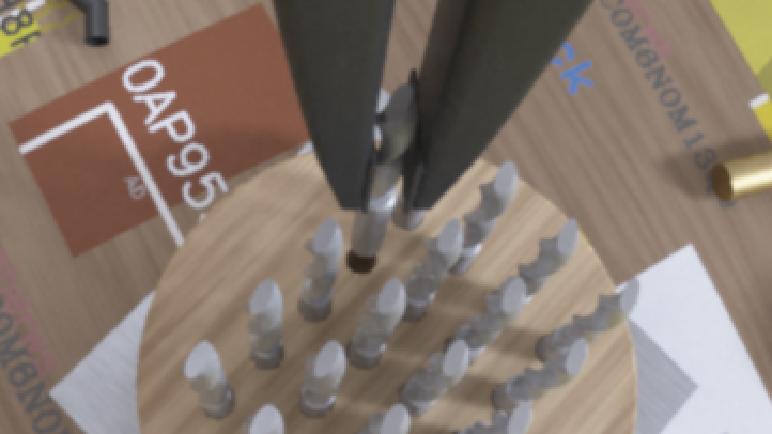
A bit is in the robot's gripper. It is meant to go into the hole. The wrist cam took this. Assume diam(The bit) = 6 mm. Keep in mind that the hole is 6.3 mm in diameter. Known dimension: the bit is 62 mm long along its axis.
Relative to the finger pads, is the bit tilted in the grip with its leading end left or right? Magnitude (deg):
Right, 1°
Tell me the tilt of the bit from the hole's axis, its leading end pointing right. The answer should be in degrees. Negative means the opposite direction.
1
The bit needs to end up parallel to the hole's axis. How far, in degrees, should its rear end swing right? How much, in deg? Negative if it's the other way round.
1
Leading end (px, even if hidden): (365, 242)
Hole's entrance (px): (361, 259)
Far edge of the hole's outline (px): (365, 244)
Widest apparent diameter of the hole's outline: 32 px
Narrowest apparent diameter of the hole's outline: 30 px
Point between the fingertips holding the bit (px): (383, 166)
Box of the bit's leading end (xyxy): [353, 230, 378, 254]
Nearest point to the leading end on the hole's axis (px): (366, 242)
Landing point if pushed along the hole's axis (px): (361, 258)
